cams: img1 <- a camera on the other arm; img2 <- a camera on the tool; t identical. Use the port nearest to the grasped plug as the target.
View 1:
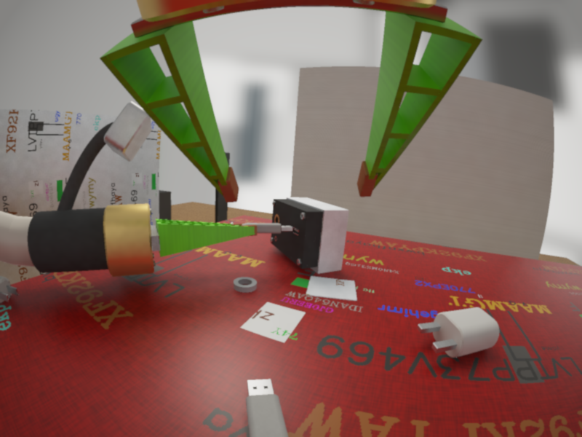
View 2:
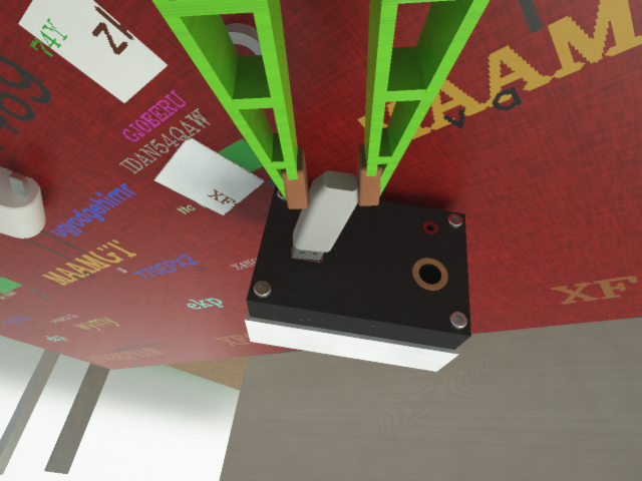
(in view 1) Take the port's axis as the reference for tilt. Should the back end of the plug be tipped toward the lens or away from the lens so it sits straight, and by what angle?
Toward the lens, 10°
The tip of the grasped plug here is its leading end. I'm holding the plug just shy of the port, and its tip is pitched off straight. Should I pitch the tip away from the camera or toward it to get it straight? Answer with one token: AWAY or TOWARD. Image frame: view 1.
AWAY
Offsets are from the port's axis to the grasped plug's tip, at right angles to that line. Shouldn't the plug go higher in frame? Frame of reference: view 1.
No
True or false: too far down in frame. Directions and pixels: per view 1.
False
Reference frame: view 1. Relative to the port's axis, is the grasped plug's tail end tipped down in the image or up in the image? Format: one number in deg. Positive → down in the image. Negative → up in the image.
-3
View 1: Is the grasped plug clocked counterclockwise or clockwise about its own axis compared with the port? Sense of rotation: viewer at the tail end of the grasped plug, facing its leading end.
counterclockwise
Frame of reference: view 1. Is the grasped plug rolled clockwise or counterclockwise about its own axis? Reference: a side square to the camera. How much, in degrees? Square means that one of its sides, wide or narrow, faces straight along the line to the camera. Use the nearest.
Can't tell exactly from this view: somewhere between 18 deg clockwise and 23 deg counterclockwise. I'd look again from closer, or from another side.
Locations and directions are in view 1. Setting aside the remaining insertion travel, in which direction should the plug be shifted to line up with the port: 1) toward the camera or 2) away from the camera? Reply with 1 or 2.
2
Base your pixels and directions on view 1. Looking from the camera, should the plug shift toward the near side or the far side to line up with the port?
Far side
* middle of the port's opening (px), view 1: (295, 231)
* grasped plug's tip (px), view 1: (291, 228)
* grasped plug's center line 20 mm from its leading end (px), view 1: (272, 228)
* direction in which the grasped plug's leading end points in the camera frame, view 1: [0.96, 0.02, 0.27]
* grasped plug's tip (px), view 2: (305, 254)
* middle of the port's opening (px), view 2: (307, 254)
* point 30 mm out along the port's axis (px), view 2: (310, 215)
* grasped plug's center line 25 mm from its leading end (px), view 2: (320, 223)
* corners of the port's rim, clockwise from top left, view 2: (293, 247), (322, 251), (321, 262), (291, 257)
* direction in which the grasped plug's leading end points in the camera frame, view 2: [-0.24, 0.47, 0.85]
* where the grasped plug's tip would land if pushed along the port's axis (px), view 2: (305, 261)
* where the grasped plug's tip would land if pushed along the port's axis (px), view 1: (296, 228)
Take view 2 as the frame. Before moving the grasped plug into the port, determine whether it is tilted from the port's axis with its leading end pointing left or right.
left
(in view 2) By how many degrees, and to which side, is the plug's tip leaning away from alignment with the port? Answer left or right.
10 degrees, left
